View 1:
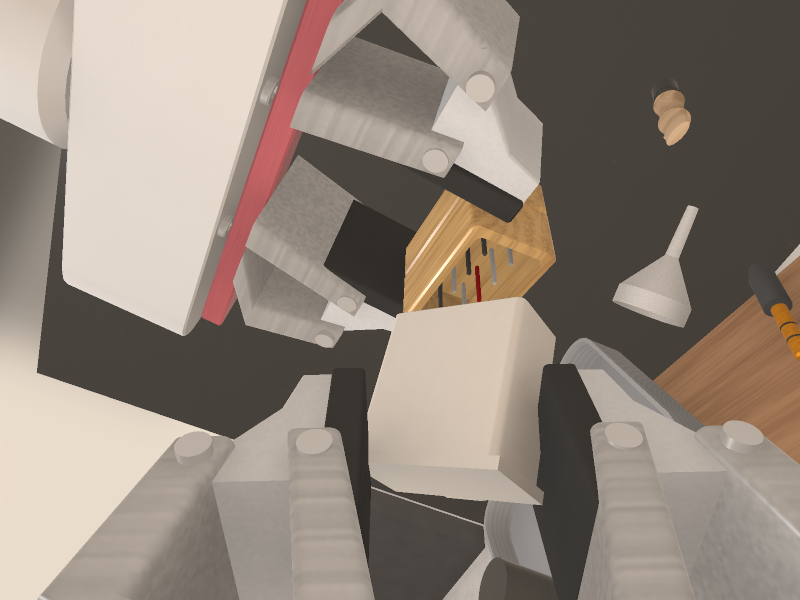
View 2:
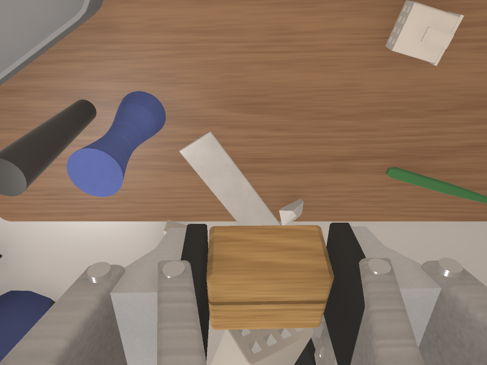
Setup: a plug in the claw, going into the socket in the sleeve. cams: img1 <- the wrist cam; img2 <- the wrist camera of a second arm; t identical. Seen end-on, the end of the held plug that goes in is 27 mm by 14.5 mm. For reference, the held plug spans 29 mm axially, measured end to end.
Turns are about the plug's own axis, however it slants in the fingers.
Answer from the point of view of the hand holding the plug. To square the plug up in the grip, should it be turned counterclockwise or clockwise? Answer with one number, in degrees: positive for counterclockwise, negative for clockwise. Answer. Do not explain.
-35.4

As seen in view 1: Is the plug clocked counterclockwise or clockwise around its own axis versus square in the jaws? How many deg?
Counterclockwise, 35.4°

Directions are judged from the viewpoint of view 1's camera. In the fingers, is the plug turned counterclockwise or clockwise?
Counterclockwise

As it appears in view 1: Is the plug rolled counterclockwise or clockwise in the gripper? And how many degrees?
Counterclockwise, 35.4°
